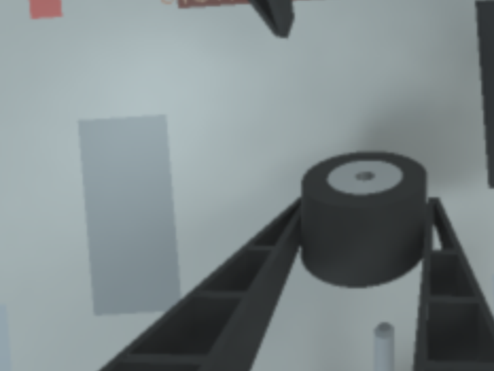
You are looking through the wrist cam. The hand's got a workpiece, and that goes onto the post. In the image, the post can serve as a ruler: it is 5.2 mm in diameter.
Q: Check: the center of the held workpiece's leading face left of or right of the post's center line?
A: left
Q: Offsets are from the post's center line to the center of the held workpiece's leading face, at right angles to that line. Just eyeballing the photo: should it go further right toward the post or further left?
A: It should go further right.
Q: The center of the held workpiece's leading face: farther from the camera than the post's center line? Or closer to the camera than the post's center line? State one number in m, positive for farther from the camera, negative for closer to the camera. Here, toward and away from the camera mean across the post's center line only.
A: +0.0065
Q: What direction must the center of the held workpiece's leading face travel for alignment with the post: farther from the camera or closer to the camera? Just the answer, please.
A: closer
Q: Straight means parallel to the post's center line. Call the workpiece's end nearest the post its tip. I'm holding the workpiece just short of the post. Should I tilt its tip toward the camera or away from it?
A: Away from the camera.
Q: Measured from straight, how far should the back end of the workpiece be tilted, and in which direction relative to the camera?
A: 2.1°, toward the camera
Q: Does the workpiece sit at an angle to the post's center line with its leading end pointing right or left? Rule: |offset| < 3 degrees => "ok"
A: ok
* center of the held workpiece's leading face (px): [364, 249]
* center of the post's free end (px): [384, 326]
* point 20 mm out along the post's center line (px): [385, 249]
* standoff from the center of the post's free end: 0.0162 m
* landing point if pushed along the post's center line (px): [363, 309]
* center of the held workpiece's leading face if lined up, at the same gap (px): [385, 264]
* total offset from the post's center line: 0.0084 m
